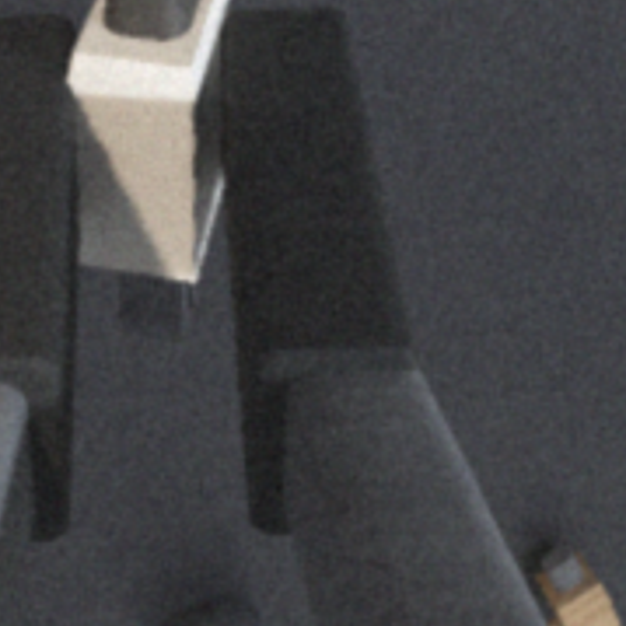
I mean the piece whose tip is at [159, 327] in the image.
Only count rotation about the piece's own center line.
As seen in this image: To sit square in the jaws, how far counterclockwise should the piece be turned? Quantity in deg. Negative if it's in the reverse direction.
14
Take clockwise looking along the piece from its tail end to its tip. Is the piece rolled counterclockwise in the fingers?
no
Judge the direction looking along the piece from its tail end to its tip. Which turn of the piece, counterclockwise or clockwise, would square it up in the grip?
counterclockwise
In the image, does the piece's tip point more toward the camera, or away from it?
away
